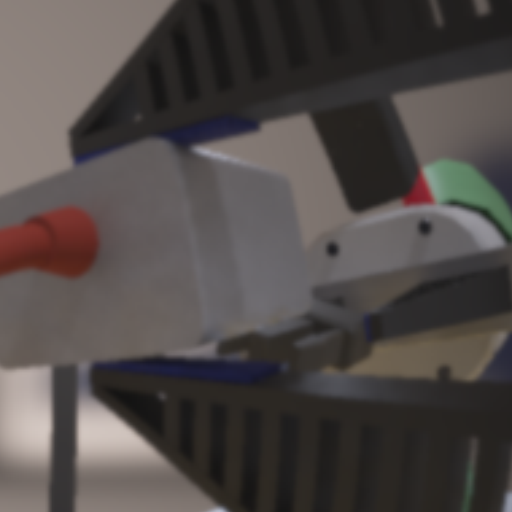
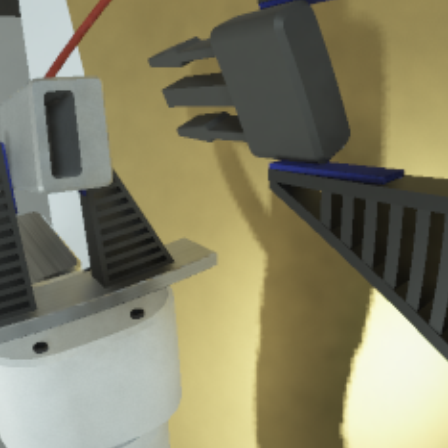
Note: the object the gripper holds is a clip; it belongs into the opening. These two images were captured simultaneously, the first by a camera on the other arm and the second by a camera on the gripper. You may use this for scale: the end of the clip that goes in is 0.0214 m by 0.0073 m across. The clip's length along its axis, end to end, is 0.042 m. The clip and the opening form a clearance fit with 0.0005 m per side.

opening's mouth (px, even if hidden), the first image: [218, 242]
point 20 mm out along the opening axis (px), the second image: [92, 126]
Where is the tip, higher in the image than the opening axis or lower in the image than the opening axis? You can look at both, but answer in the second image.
higher
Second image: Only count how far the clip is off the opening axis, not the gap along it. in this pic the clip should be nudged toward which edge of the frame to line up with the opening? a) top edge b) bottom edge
b
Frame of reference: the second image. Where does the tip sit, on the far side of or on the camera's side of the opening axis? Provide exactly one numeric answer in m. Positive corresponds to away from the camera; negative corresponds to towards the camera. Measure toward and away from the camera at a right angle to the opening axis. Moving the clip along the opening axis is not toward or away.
0.0205
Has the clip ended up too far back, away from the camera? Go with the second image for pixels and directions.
Yes
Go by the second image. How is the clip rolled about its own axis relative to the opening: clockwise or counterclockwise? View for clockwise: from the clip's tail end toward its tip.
counterclockwise
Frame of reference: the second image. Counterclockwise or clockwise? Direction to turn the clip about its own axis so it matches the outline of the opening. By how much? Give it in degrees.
clockwise, 22°
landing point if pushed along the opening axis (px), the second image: [128, 106]
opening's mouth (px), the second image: [63, 133]
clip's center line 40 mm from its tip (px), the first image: [329, 326]
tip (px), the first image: [256, 351]
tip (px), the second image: [175, 91]
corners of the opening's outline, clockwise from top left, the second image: [43, 91], [73, 89], [82, 175], [52, 179]
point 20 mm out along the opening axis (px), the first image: [259, 242]
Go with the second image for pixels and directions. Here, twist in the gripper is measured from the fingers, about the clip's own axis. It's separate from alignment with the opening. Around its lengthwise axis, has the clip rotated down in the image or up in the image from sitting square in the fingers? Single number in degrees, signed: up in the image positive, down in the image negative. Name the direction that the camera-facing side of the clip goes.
-22
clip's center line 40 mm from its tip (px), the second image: [311, 83]
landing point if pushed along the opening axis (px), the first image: [206, 370]
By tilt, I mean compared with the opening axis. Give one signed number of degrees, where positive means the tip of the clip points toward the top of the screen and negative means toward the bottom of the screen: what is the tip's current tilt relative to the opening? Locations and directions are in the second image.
8
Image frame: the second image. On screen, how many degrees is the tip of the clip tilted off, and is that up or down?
8°, up
